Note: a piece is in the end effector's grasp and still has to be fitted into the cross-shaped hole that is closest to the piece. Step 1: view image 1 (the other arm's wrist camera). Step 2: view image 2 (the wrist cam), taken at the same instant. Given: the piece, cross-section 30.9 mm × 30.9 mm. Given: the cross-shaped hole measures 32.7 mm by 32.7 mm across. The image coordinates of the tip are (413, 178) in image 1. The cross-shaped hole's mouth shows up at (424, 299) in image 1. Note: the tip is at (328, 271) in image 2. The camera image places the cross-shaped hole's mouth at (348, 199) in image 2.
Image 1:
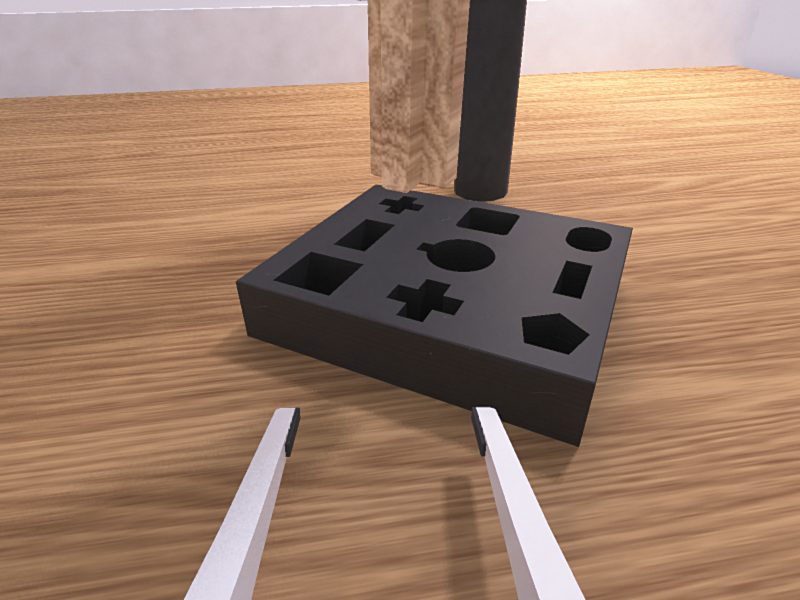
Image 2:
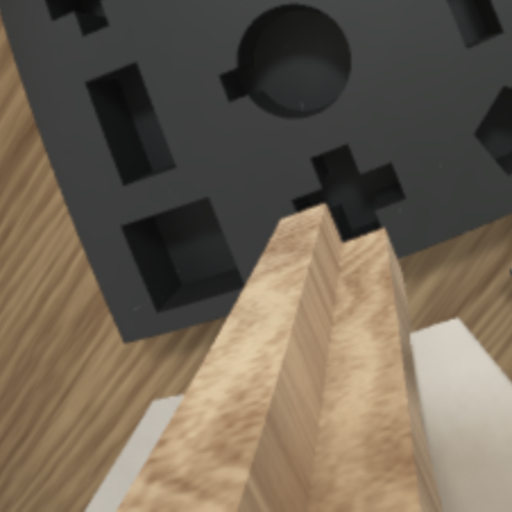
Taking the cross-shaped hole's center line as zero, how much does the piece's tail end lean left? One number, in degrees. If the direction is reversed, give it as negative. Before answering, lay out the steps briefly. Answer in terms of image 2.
Tip at (328, 271)
50 mm back along its center line: (313, 357)
If it were straight, that would be at (307, 362)
The difference has a component of 5.7 px right
At about 6.29 px/mm, that's 5.7 / 6.29 = 0.9 mm
Its tail end leans asin(0.9 / 50) = 1° that way, so its tip points left
Answer: -1
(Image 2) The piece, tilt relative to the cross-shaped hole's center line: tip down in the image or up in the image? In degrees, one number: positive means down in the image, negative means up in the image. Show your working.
Tip at (328, 271)
50 mm back along its center line: (313, 357)
If it were straight, that would be at (307, 362)
The difference has a component of 4.5 px up in the image
At about 5.44 px/mm, that's 4.5 / 5.44 = 0.8 mm
Its tail end leans asin(0.8 / 50) = 1° that way, so its tip points down in the image
Answer: +1
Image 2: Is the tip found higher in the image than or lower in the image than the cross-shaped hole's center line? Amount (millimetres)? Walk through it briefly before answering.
Tip at (328, 271), cross-shaped hole at (348, 199)
Gap along the axis ≈ 56.4 mm
Pushed straight in, it lands at (340, 216)
Its miss has a component of 16.2 px down in the image
Scale that way ≈ 3.16 px/mm
Offset = 16.2 / 3.16 = 5.1 mm
Answer: 5.1 mm lower
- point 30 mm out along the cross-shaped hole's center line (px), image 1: (425, 238)
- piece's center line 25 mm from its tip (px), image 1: (415, 111)
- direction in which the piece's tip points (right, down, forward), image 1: [-0.01, 0.84, 0.54]
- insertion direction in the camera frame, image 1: [0.01, 0.84, 0.54]
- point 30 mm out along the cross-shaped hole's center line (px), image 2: (344, 223)
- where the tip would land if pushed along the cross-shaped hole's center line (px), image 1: (412, 301)
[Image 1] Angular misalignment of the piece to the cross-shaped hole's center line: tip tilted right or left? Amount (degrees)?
1° left
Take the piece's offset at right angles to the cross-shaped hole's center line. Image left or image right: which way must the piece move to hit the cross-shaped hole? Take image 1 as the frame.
Image right
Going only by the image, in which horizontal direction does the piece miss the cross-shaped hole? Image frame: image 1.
Leftward
